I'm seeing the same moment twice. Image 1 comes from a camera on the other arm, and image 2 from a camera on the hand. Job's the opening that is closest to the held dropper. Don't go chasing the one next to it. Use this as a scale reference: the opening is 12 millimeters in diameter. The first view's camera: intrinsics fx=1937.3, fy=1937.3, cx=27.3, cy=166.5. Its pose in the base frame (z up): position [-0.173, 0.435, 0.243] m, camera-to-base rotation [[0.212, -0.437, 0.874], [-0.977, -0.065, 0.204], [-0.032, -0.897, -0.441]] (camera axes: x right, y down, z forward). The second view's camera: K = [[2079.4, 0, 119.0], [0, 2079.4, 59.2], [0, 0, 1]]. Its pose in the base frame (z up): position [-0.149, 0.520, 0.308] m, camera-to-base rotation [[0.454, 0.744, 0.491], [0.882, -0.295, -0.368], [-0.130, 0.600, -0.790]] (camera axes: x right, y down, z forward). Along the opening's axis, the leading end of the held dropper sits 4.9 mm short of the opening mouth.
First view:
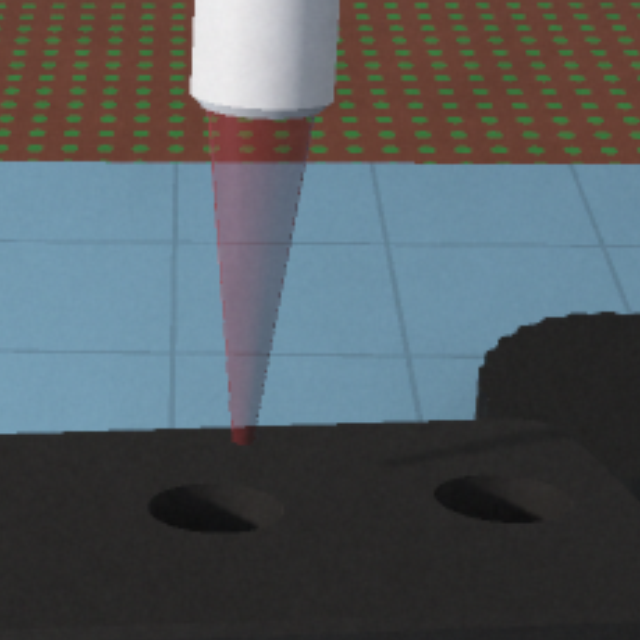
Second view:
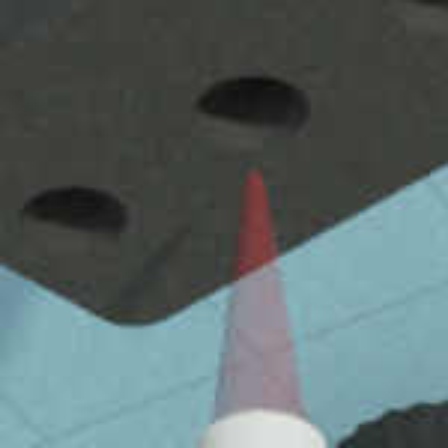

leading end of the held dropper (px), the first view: (242, 441)
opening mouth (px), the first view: (215, 507)
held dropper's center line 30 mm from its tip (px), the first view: (260, 112)
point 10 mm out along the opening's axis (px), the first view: (216, 398)
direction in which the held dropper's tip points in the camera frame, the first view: [-0.03, 0.97, 0.22]
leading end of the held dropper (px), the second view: (254, 177)
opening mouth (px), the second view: (250, 113)
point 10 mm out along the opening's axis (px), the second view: (257, 191)
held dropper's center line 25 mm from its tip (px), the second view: (258, 387)
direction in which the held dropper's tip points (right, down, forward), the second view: [0.02, -0.76, 0.65]
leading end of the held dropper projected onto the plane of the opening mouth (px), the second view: (251, 140)
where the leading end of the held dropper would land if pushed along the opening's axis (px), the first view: (242, 492)
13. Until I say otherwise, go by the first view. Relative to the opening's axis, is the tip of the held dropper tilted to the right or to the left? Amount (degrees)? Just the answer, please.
left, 2 degrees
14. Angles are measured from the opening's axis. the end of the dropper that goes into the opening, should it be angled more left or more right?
right
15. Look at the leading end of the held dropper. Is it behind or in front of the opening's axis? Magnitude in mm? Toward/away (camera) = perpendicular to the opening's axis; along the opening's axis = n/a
behind, 3.9 mm
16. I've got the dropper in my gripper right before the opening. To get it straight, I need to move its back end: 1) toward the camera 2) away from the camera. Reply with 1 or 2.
2
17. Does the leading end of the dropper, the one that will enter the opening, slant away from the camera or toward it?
away
